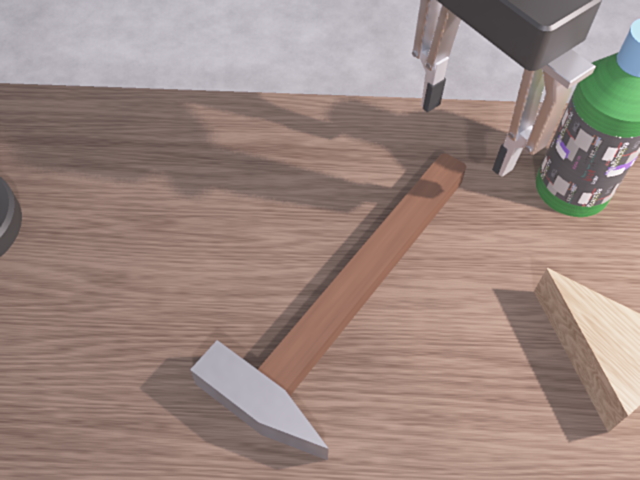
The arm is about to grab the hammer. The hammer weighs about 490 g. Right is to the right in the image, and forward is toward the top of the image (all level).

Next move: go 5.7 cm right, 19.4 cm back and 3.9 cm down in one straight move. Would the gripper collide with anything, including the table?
Yes.
